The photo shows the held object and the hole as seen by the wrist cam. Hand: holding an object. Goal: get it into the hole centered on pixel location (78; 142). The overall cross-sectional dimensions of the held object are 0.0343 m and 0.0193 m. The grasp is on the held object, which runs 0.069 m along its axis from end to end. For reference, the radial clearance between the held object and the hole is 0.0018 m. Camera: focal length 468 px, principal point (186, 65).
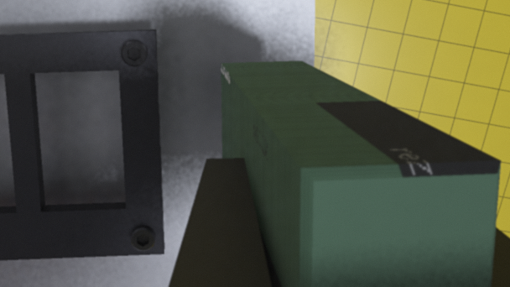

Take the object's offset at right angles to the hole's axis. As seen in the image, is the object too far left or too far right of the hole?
Too far right

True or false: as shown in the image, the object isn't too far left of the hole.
True

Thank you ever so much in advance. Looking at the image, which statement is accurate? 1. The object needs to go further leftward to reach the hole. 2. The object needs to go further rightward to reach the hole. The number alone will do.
1

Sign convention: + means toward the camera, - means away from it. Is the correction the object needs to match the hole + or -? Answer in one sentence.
The correction is -.
